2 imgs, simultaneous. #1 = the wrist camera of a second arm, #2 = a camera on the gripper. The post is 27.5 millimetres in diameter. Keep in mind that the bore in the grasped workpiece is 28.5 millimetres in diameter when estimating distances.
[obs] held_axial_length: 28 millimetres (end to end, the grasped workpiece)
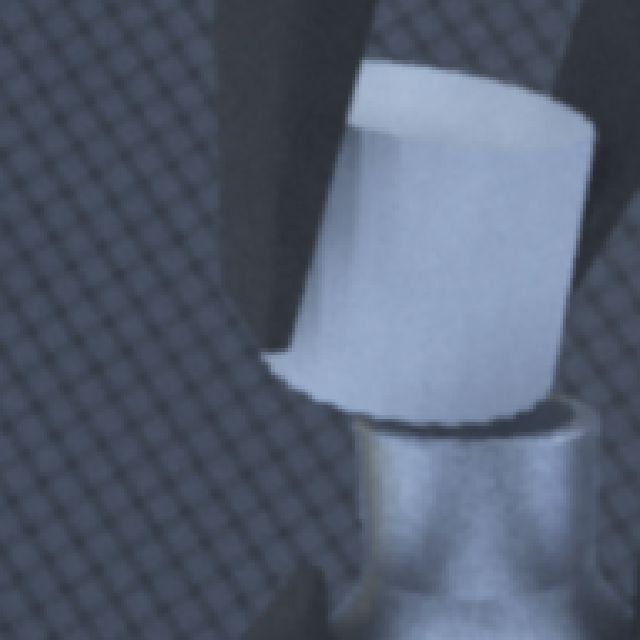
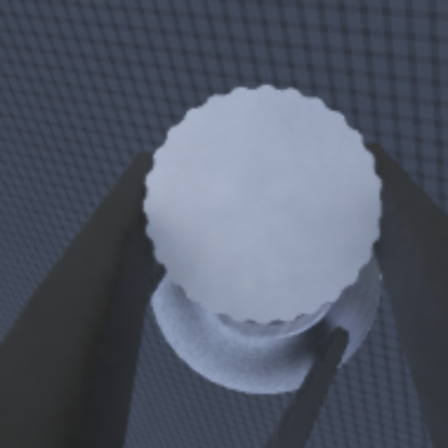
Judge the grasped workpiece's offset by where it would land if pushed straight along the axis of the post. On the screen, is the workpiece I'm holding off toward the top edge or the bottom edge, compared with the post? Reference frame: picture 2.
top
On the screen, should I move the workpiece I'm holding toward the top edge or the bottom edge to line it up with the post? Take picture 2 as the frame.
bottom
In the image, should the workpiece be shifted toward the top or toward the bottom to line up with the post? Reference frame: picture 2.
Toward the bottom
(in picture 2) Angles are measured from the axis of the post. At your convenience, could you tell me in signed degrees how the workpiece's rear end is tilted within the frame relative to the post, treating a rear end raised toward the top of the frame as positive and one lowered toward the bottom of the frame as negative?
-14°
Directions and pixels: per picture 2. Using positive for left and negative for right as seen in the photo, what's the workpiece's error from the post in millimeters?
+1.8 mm
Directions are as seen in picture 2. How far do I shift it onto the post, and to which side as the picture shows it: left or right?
1.8 mm to the right
